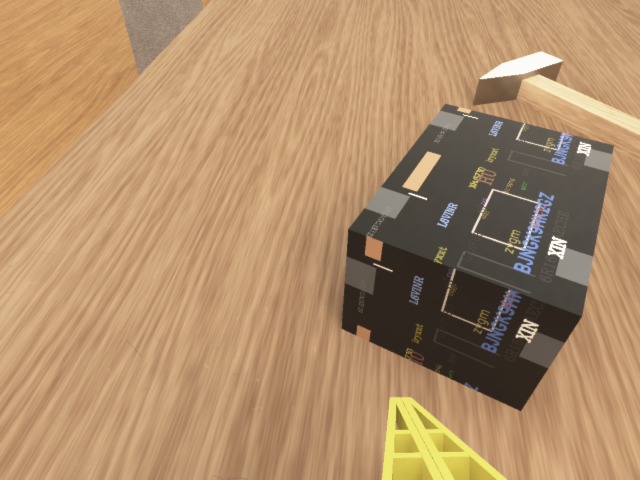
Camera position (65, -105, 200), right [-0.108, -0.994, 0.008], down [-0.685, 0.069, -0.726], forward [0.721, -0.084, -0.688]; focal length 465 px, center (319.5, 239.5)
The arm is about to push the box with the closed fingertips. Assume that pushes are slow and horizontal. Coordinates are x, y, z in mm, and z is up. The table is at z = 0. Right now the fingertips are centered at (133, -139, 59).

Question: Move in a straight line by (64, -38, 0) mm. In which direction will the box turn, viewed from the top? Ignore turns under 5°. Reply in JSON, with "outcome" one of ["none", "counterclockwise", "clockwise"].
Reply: {"outcome": "none"}

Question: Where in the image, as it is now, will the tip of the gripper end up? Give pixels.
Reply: (452, 255)

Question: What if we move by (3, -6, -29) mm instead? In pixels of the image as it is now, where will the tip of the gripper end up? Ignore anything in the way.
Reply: (403, 435)

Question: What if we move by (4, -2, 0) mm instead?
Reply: (403, 393)
